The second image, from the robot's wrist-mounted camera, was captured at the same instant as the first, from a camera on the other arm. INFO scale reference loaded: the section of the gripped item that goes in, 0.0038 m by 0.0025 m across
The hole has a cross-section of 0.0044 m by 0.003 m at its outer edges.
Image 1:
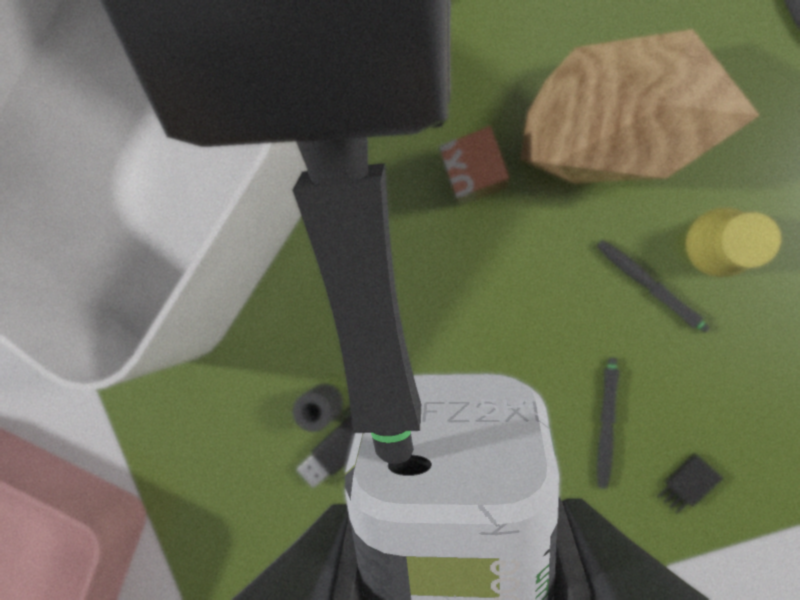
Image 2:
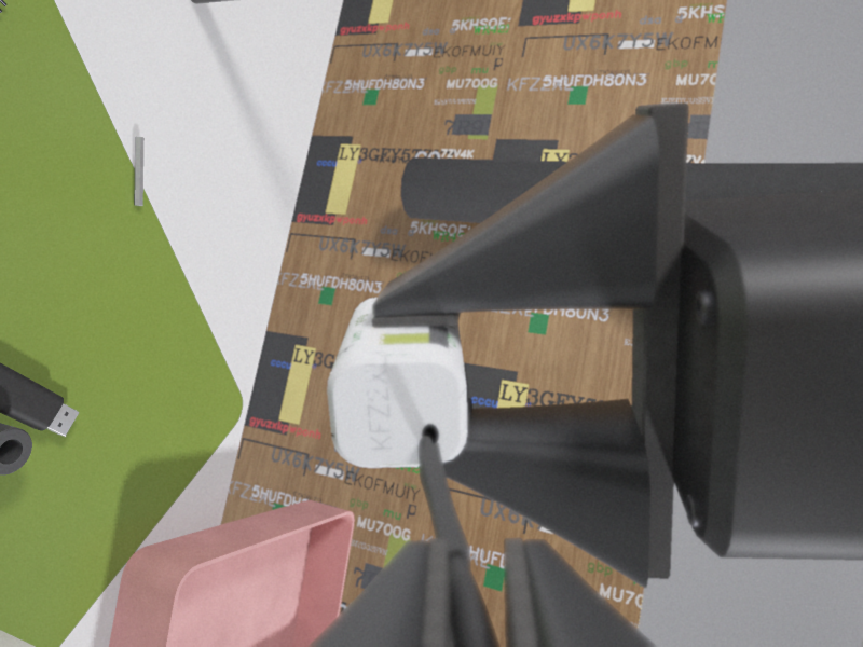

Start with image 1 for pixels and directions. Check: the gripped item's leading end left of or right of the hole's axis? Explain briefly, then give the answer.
Tip at (395, 455), hole at (409, 465)
Gap along the axis ≈ 0.3 mm
Pushed straight in, it lands at (395, 458)
Its miss has a component of 12.9 px left
Scale that way ≈ 10.13 px/mm
Offset = 12.9 / 10.13 = 1.3 mm
Final answer: Left
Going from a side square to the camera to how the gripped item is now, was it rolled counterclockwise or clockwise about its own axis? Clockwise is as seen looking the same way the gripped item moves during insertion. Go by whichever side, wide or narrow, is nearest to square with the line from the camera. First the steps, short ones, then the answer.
Across its tip, its midline runs from (381, 456) to (410, 455)
Square to the camera, that would run from (381, 459) to (410, 452)
So it's rolled about 13° clockwise
Final answer: Clockwise
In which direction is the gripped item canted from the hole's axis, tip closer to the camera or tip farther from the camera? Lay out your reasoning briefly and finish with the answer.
If it were straight, the gripped item would be seen about 49° from end-on
It's seen about 41° from end-on
Its back end leans 49 - 41 = 8° closer to the camera, so its tip points farther from the camera
Final answer: Farther
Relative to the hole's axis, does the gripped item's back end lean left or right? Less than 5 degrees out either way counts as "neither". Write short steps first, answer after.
Tip at (395, 455)
30 mm back along its center line: (338, 171)
If it were straight, that would be at (360, 152)
The difference has a component of 22.1 px left
At about 13.6 px/mm, that's 22.1 / 13.6 = 1.6 mm
Its back end leans asin(1.6 / 30) = 3° that way, so its tip points right
Final answer: neither
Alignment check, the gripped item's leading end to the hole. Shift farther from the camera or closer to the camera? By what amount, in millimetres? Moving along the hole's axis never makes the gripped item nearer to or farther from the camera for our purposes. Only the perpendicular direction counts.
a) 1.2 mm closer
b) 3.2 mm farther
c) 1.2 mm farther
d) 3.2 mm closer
a
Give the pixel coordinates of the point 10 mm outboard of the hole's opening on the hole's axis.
(400, 380)
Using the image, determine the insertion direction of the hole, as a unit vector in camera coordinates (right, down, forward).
[0.09, 0.89, 0.44]
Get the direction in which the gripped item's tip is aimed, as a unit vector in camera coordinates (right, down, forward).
[0.13, 0.82, 0.56]
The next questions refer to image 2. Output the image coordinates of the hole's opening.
(430, 434)
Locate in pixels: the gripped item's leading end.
(425, 443)
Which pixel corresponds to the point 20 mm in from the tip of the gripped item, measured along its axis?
(444, 520)
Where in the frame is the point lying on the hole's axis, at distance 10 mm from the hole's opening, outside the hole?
(430, 467)
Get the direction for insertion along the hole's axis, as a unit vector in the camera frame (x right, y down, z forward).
[0.00, -0.33, 0.94]
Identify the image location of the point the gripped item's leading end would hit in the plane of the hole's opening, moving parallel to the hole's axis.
(425, 442)
